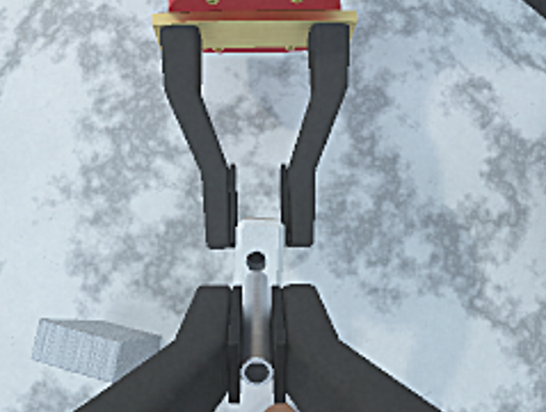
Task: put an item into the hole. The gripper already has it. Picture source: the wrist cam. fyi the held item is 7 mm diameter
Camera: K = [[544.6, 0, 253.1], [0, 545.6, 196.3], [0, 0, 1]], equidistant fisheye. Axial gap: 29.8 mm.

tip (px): (256, 282)
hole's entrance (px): (256, 262)
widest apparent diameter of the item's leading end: 24 px
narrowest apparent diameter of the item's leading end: 22 px
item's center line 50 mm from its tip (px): (256, 368)
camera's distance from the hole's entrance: 18.9 cm
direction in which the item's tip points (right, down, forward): [0.00, -0.21, 0.98]
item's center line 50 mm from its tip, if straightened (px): (256, 317)
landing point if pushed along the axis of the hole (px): (256, 269)
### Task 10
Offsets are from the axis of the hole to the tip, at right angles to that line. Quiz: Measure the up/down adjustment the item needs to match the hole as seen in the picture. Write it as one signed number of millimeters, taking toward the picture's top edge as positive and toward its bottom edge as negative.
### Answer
+2.6 mm
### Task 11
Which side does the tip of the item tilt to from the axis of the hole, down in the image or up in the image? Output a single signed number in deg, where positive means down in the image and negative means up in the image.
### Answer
-12.8
